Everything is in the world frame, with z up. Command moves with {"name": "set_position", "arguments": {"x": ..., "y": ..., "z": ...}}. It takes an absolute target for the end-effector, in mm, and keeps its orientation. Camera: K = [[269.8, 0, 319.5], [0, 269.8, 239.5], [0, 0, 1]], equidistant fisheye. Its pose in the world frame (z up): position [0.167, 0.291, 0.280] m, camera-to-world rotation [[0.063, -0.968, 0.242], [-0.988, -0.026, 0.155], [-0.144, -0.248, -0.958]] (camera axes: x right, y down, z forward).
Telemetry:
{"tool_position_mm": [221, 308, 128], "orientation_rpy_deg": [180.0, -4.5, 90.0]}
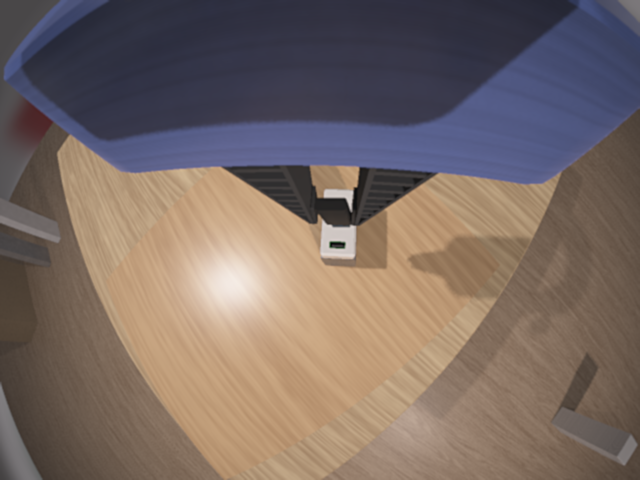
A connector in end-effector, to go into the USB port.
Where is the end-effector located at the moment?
[221, 308, 128]
